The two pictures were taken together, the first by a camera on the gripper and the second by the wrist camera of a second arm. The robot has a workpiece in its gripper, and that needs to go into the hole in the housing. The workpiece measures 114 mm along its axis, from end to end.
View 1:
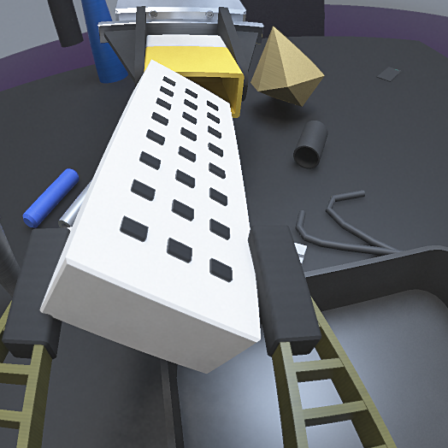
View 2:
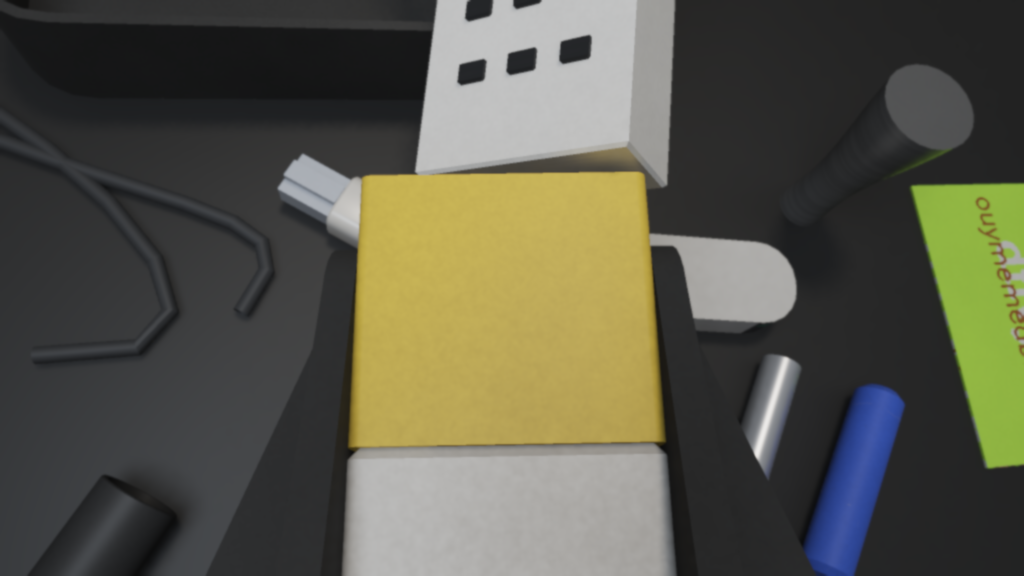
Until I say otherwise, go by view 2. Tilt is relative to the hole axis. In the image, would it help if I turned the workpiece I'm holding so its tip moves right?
Yes
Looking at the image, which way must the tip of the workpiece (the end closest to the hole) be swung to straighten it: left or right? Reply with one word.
right
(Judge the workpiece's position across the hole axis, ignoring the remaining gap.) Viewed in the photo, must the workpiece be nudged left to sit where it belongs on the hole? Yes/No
Yes
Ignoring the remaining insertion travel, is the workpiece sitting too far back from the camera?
No.
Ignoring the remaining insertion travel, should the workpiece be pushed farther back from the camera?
Yes.
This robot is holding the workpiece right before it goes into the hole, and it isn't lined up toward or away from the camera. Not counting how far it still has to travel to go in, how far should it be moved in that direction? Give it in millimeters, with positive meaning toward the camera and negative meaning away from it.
-0.7 mm
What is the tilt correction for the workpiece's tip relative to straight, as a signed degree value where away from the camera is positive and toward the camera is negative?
-4°
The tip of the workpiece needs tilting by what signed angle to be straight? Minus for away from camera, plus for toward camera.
+4°
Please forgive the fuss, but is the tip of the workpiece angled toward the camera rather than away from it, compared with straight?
No
